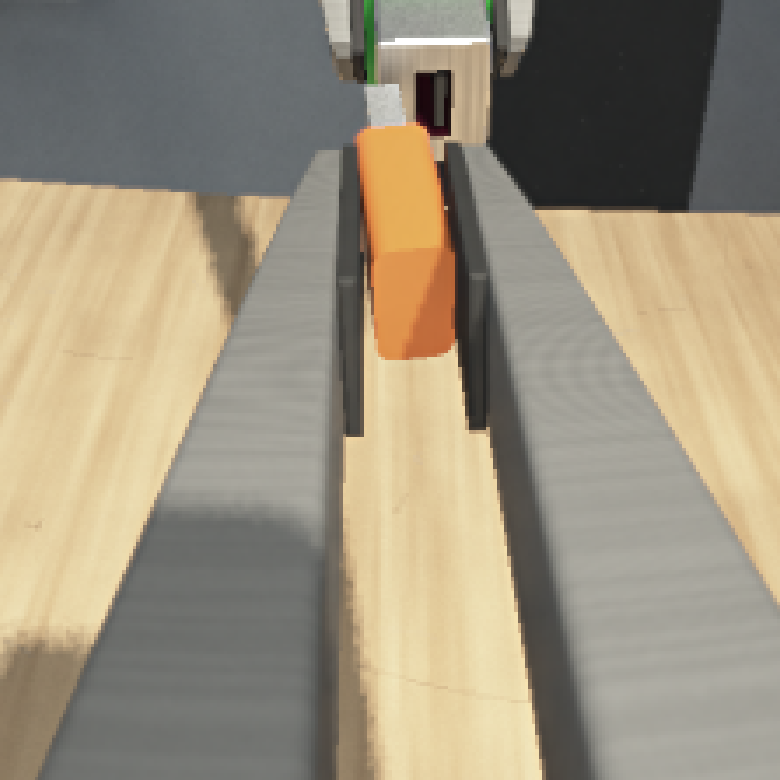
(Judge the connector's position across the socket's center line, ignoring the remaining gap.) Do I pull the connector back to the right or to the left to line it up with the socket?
right

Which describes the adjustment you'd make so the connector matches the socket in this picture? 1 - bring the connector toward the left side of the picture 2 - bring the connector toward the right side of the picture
2

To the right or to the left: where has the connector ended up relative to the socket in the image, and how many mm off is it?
To the left, 7 mm

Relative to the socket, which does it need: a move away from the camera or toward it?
away

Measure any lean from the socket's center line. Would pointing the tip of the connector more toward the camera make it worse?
No

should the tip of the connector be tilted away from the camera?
no

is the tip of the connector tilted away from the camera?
yes

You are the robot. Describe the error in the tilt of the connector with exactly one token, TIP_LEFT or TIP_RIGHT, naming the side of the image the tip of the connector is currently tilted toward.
TIP_LEFT

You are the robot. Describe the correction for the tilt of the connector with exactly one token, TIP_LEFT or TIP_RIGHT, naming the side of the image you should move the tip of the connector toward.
TIP_RIGHT

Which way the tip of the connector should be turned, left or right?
It should be turned to the right.
